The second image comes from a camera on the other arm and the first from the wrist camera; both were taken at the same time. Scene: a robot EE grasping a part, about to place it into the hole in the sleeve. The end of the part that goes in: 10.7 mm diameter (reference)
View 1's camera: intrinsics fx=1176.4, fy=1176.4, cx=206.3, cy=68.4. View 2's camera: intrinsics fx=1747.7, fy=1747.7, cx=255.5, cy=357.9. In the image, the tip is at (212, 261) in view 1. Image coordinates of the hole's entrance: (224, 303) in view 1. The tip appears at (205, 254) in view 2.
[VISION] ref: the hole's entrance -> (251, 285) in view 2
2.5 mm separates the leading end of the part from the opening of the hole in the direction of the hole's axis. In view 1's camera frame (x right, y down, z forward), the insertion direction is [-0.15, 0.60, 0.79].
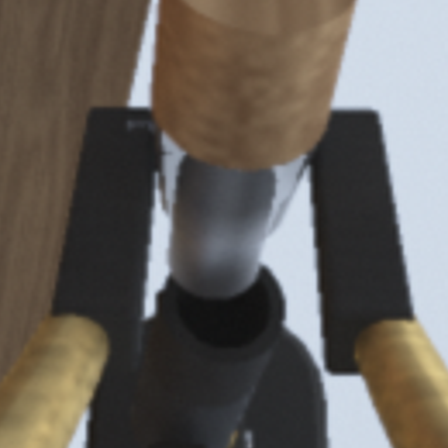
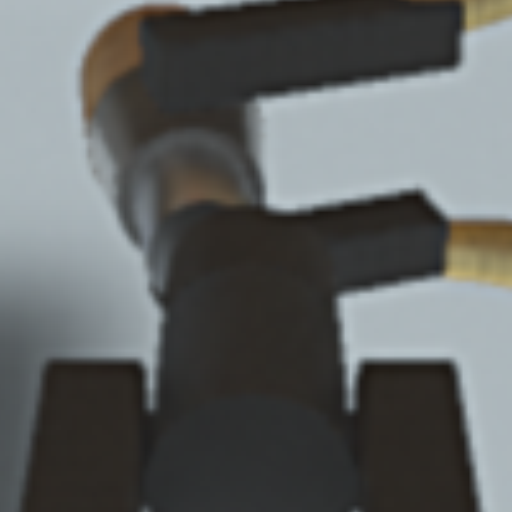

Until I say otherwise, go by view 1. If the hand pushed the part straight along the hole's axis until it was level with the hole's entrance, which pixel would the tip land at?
(209, 271)

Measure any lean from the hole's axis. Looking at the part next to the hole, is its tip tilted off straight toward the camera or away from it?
Its tip is tilted off toward the camera.

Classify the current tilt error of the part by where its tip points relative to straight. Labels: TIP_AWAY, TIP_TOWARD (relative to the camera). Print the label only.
TIP_TOWARD

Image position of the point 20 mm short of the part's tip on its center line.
(231, 147)

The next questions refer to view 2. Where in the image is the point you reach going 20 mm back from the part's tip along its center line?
(183, 167)

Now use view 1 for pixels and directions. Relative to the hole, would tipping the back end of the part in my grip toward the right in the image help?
Yes

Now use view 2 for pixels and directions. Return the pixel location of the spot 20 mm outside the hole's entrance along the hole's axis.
(251, 204)

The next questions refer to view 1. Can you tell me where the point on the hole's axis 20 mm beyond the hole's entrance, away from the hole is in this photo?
(255, 216)

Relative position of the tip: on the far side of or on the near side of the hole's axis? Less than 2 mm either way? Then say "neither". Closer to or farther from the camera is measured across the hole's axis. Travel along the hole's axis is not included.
Far side

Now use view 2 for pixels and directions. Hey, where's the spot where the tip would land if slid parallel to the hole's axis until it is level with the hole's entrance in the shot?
(204, 265)

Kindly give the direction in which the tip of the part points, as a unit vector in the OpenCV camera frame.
[0.13, 0.47, -0.87]

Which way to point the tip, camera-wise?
Toward the camera.

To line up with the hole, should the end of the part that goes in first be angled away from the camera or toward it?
toward

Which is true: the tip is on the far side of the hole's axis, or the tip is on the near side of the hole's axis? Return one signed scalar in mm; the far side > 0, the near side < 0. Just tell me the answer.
-1.6

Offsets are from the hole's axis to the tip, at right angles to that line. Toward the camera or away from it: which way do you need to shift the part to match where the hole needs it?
Away
